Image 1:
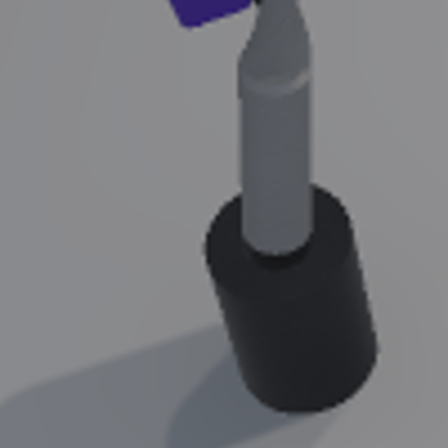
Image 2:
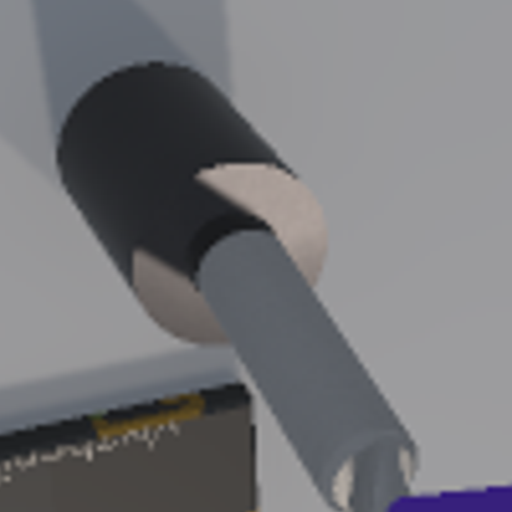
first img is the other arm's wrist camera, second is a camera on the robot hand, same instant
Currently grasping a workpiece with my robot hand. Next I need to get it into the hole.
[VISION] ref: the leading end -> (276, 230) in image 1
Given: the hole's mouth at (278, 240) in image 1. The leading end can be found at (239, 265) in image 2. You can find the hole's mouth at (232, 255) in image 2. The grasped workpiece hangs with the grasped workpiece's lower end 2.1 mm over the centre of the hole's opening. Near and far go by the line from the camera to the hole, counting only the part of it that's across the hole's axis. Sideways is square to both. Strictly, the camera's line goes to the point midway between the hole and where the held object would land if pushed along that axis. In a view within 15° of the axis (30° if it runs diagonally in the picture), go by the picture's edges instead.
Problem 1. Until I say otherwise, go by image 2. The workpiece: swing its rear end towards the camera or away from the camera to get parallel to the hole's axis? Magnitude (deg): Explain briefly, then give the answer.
If it were straight, the workpiece would be seen about 31° from end-on
It's seen about 39° from end-on
Its rear end leans 39 - 31 = 8° away from the camera, so its leading end points towards the camera
Answer: Towards, 8 deg
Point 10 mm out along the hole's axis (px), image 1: (267, 195)
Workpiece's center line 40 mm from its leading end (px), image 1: (274, 20)
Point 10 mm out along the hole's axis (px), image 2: (267, 301)
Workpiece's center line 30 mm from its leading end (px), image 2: (362, 460)
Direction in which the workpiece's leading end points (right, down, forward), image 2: [-0.49, -0.48, 0.73]
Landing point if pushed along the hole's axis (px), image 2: (232, 255)
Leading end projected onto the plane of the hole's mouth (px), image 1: (279, 240)
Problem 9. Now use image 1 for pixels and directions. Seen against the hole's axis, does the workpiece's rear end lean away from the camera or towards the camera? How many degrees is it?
Away, 1 deg
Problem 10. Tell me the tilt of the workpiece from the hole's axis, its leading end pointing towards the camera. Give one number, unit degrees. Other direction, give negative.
1
